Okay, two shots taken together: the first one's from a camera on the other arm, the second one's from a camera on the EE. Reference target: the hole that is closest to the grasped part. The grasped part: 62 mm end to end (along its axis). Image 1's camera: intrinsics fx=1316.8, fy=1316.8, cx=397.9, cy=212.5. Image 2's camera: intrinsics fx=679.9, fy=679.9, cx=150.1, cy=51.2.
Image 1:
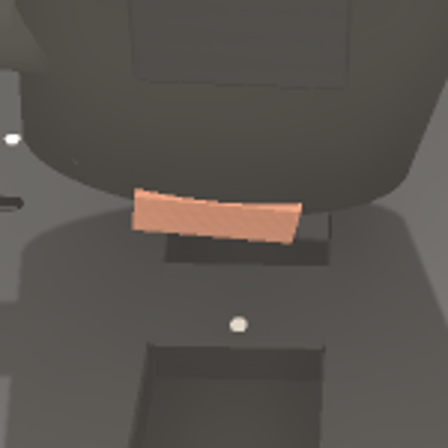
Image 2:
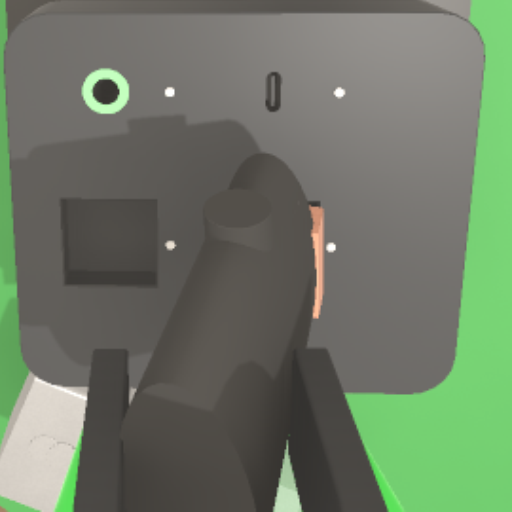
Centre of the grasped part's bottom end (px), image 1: (216, 172)
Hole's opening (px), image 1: (252, 209)
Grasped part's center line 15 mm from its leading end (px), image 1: (227, 110)
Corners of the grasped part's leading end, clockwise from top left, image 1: (148, 104), (290, 119), (286, 243), (136, 229)
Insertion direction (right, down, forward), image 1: [-0.03, 0.75, 0.67]
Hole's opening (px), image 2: (268, 245)
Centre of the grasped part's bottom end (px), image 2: (274, 240)
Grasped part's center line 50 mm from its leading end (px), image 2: (211, 445)
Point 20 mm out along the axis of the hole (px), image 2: (281, 297)
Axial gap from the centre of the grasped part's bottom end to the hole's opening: 6.1 mm
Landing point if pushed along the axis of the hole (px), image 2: (271, 226)
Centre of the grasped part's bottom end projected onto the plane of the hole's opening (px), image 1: (219, 206)
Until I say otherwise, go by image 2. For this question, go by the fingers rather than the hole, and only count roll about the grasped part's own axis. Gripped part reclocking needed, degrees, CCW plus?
-5°
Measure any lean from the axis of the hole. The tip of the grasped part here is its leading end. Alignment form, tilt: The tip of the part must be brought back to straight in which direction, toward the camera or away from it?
The tip must be brought back 6° away from the camera.
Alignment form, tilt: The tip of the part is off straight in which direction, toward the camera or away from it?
The tip is off straight by 6° toward the camera.
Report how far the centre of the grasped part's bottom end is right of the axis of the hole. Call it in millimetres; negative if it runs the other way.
1.6
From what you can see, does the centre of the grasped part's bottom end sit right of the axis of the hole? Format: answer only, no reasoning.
Yes
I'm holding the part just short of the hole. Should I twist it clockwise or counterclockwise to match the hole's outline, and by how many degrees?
Clockwise, 3 degrees.
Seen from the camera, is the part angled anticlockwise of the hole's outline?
Yes
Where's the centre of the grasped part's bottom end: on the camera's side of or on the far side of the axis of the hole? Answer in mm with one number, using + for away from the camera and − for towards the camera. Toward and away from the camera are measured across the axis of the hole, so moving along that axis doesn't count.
-4.4
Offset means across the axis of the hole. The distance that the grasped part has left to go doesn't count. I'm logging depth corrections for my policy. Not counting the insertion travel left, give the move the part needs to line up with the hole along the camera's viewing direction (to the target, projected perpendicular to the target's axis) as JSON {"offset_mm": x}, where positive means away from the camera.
{"offset_mm": 4.4}
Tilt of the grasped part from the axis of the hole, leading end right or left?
Right
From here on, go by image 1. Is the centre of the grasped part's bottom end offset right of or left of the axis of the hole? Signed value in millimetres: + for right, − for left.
-4.5
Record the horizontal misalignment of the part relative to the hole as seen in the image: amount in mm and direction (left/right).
4.5 mm left
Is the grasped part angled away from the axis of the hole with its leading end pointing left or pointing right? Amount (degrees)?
Left, 8°
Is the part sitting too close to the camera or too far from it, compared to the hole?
Too far
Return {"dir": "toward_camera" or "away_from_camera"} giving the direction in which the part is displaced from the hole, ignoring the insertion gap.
{"dir": "away_from_camera"}
